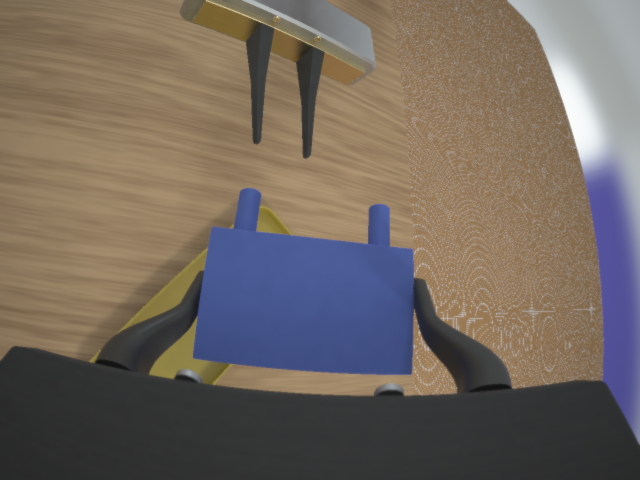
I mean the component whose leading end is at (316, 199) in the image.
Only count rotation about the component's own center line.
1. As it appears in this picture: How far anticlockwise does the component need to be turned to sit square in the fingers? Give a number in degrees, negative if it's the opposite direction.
10
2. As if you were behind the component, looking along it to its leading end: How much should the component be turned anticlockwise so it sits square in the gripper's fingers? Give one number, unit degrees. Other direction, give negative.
10
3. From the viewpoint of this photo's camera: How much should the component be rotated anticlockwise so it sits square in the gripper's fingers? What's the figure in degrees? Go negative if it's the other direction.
10
